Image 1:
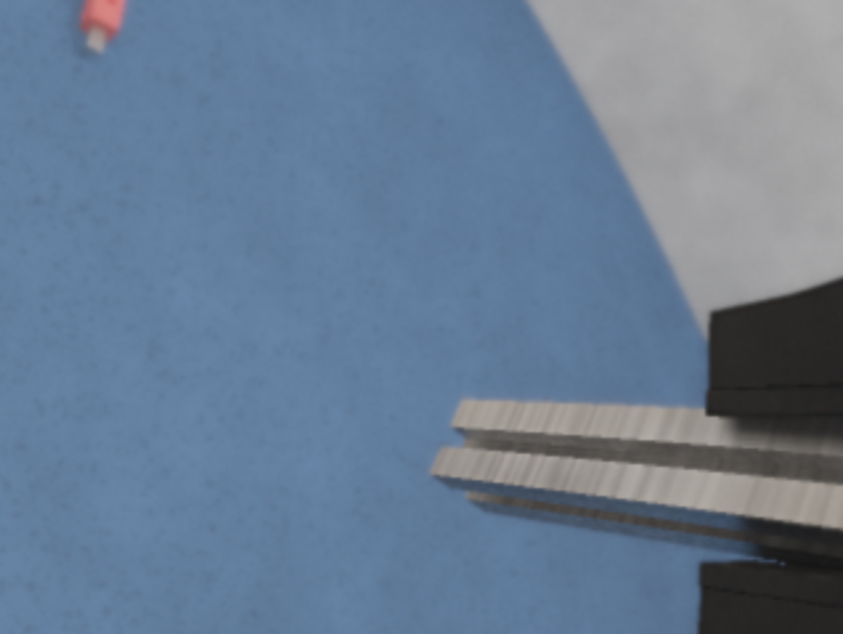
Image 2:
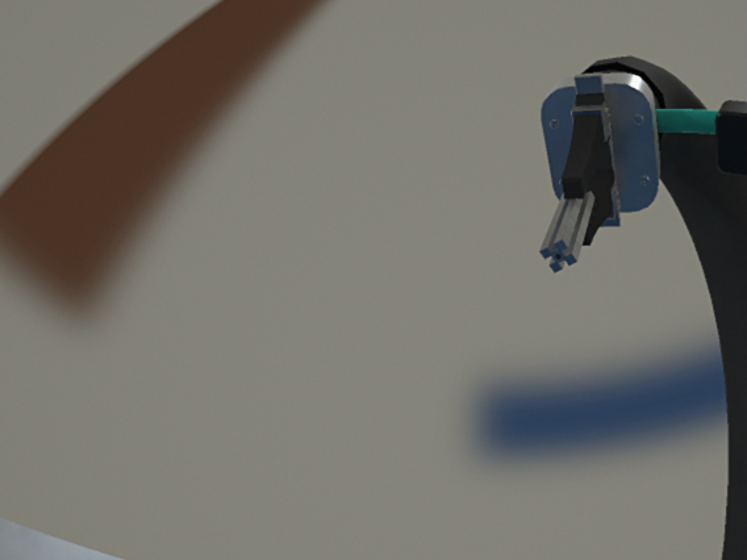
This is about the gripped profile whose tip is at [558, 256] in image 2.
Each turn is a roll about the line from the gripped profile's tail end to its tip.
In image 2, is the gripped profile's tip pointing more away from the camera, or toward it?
toward
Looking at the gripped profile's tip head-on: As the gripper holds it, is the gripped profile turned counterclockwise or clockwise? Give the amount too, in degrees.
counterclockwise, 26.1 degrees
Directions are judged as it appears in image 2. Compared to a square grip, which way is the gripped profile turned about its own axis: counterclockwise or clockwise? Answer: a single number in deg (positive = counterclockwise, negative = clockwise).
26.1
